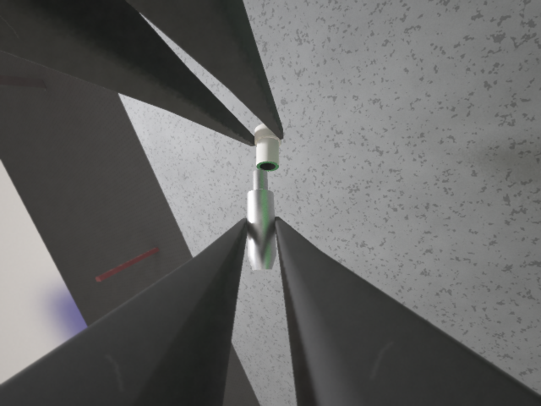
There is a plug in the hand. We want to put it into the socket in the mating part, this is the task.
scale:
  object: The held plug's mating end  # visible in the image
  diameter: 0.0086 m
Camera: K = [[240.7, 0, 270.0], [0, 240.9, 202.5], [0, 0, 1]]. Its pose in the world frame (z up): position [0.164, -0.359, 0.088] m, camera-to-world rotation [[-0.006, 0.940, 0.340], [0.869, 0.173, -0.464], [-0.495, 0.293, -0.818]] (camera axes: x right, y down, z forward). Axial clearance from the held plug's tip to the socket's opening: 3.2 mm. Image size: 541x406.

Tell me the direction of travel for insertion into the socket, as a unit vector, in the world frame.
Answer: [-0.79, -0.30, -0.53]
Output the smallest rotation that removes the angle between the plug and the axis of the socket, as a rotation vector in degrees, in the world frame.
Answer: [2, -1, -2]
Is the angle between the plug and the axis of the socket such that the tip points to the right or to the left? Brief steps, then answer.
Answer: Tip at (259, 171)
50 mm back along its center line: (262, 261)
If it were straight, that would be at (257, 261)
The difference has a component of 4.5 px to the right
At about 1.97 px/mm, that's 4.5 / 1.97 = 2.3 mm
Its tail end leans asin(2.3 / 50) = 3° that way, so its tip points to the left
Final answer: left
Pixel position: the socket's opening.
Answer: (267, 166)
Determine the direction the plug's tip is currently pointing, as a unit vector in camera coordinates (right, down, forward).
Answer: [-0.04, -0.95, 0.30]
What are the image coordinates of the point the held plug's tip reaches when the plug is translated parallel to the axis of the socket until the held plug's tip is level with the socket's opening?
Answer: (259, 165)
